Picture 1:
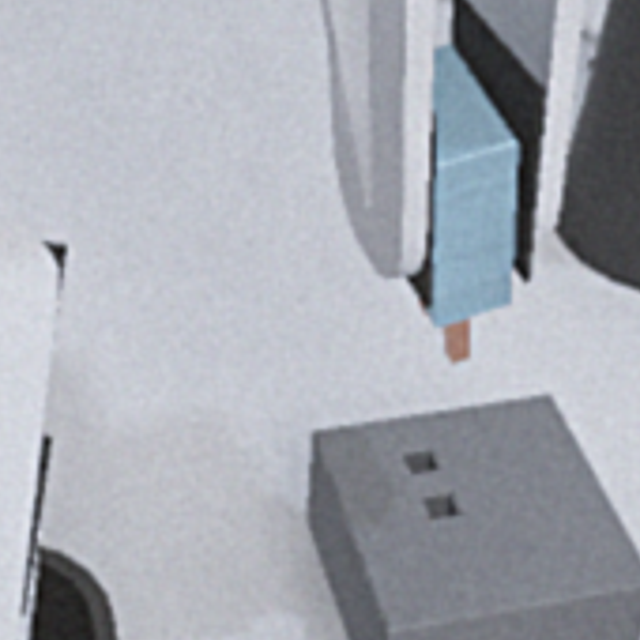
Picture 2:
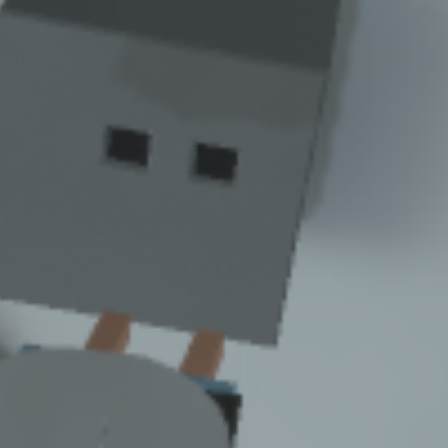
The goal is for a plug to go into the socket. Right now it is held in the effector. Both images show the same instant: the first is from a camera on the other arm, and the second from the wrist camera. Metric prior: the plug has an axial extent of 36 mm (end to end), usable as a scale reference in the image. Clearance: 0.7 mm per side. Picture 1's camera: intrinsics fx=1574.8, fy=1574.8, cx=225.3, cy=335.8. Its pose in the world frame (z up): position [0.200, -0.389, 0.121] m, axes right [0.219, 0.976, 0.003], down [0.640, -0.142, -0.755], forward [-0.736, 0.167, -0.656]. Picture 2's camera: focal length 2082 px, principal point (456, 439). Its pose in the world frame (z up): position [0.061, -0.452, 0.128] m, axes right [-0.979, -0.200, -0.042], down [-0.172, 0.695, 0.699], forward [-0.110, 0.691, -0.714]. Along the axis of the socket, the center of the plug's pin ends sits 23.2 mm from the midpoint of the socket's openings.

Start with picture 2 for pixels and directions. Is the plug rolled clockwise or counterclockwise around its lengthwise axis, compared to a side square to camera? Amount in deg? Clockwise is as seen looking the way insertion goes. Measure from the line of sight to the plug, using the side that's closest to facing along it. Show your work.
Across its leading end, its midline runs from (102, 322) to (224, 345)
Square to the camera, that would run from (106, 307) to (220, 360)
So it's rolled about 17° counterclockwise
=> Counterclockwise, 17°
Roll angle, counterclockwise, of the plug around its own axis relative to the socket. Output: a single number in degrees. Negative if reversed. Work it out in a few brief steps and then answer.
Across its leading end, its midline runs from (102, 322) to (224, 345)
Matched to the socket, that would run from (103, 318) to (223, 349)
So it's rolled about 4° counterclockwise
=> 4
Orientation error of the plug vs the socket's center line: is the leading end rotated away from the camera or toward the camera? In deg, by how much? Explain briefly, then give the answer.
If it were straight, the plug would be seen about 43° from end-on
It's seen about 35° from end-on
Its back end leans 43 - 35 = 8° toward the camera, so its leading end points away from the camera
=> Away, 8°
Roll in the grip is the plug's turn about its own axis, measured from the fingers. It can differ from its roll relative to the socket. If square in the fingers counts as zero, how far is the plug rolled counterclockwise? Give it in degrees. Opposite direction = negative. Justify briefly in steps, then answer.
Across its leading end, its midline runs from (102, 322) to (224, 345)
Square in the fingers, that would run from (102, 322) to (224, 345)
So it's rolled about 0°
=> 0
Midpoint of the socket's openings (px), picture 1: (430, 481)
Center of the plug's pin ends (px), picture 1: (443, 330)
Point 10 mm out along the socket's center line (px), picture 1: (437, 425)
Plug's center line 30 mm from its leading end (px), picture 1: (442, 144)
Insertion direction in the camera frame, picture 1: [0.00, 0.75, 0.66]
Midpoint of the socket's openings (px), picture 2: (172, 157)
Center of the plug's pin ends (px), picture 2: (163, 333)
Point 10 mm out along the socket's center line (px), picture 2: (156, 226)
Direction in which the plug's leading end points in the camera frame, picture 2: [0.13, -0.57, 0.81]
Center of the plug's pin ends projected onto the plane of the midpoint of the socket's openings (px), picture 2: (199, 166)
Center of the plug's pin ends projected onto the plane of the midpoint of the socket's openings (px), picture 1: (426, 467)
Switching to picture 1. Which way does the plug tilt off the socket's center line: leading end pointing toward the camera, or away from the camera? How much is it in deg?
Away, 10°
